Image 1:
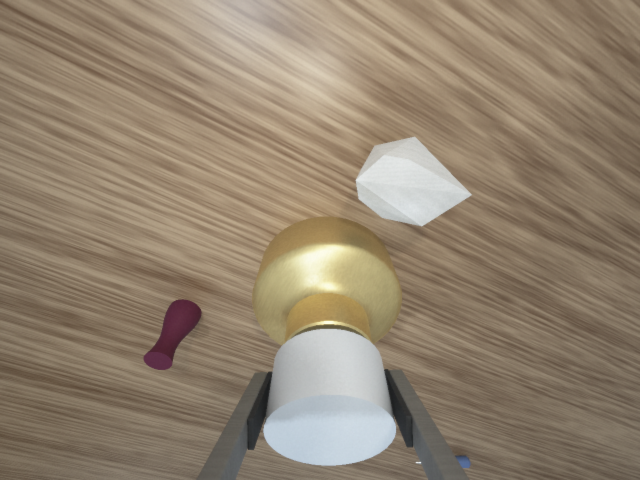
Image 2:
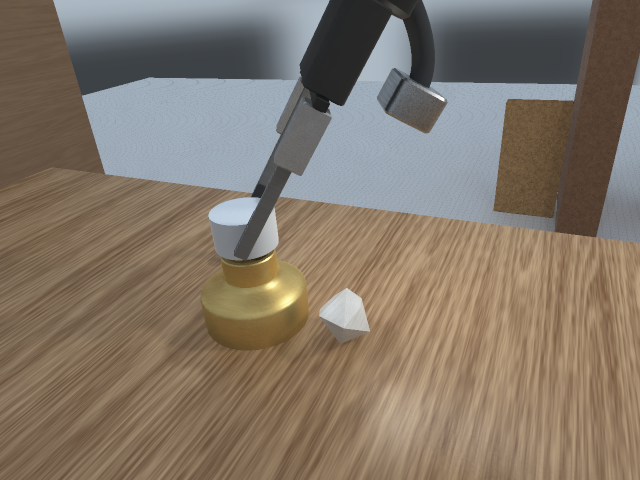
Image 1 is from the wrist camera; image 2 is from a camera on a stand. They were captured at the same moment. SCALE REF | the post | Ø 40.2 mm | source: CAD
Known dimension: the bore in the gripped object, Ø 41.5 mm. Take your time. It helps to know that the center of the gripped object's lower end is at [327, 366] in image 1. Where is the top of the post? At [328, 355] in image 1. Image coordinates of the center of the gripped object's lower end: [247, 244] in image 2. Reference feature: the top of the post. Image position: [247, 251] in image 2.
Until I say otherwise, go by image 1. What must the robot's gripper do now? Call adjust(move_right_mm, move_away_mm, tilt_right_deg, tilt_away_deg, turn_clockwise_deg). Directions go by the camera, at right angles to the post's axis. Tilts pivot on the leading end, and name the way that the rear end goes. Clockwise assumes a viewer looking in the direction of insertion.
adjust(0.3, 0.3, 0, 0, 0)
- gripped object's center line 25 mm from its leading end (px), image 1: [329, 428]
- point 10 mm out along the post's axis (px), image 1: [328, 375]
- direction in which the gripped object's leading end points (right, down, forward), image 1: [0.00, -0.50, 0.86]
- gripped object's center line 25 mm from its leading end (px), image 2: [242, 212]
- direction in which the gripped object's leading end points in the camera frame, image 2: [0.07, 0.88, 0.48]
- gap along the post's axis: 5.8 mm
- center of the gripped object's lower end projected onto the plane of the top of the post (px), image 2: [248, 251]
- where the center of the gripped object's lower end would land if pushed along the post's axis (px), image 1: [327, 354]
